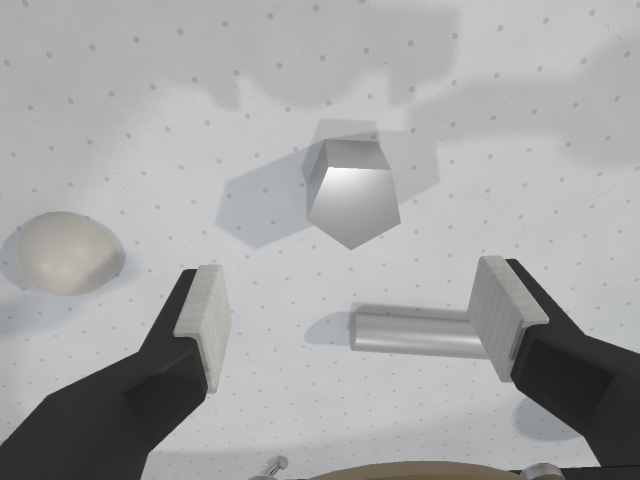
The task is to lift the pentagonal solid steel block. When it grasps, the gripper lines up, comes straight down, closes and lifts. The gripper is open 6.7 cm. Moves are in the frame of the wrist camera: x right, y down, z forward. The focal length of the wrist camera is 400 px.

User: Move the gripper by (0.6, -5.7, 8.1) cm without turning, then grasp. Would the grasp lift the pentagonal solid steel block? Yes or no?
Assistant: Yes
